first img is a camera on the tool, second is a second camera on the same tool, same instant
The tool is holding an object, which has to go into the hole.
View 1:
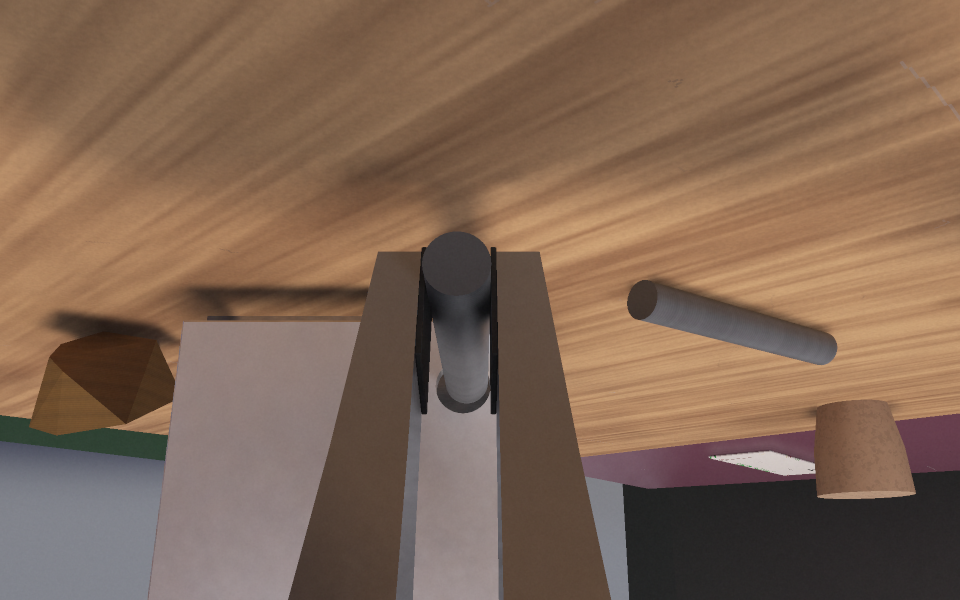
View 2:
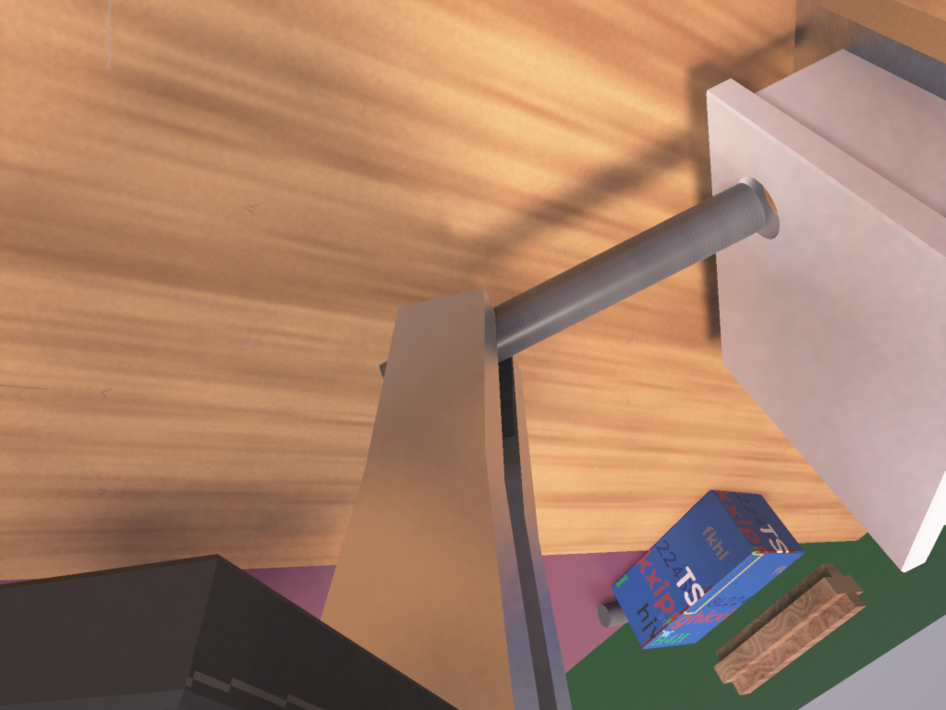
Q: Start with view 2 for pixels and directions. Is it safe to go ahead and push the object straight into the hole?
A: Yes. It's lined up and straight, so push it straight in.
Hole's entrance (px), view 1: (463, 386)
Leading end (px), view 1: (466, 382)
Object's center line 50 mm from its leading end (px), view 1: (459, 300)
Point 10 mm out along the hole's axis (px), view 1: (461, 374)
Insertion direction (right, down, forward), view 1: [0.00, 0.32, 0.95]
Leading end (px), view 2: (749, 206)
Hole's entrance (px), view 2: (758, 208)
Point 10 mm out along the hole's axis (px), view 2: (702, 236)
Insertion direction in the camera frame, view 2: [0.89, -0.45, 0.00]
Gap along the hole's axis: 1 mm
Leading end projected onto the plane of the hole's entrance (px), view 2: (756, 203)
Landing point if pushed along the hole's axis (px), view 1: (466, 384)
